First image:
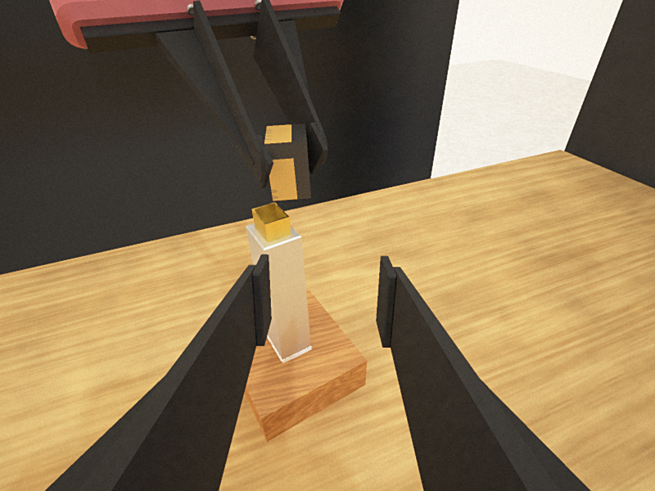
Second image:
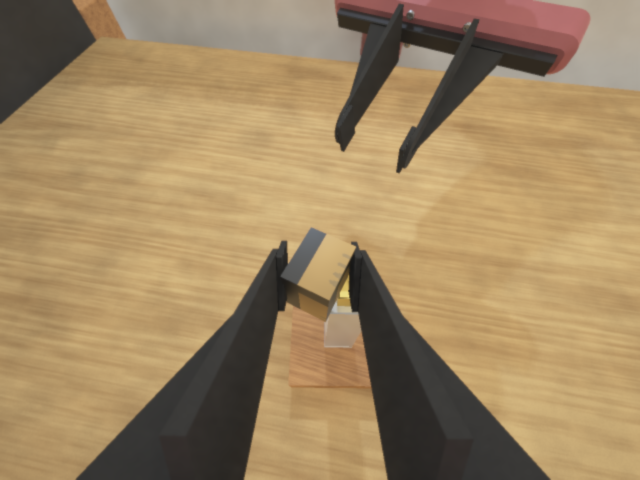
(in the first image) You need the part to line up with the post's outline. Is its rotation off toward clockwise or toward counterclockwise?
It's off toward clockwise.
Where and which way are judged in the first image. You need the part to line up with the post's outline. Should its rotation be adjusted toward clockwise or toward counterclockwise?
It should be adjusted toward counterclockwise.
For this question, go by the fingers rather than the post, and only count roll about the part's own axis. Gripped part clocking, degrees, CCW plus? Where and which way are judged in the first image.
-26°
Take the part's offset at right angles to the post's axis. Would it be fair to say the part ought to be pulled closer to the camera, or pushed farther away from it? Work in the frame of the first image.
pulled
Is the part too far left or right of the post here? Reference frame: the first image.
right
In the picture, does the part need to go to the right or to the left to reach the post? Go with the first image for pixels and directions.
It needs to go to the left.
